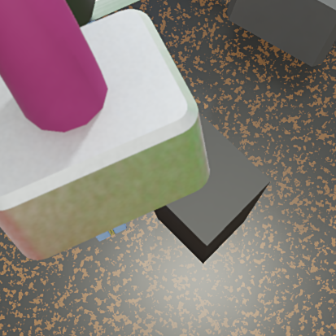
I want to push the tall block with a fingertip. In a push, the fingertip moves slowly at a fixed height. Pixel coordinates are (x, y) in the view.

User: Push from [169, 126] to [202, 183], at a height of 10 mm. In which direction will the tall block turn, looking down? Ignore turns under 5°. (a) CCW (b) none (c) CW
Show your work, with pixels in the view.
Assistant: In the view, it goes mostly down.
The center of mass is at [201, 204]. Projected to the push's height, it's at [200, 218].
The push's line passes right of the center of mass.
Pushing down, right of the center of mass, turns it clockwise.
Answer: c
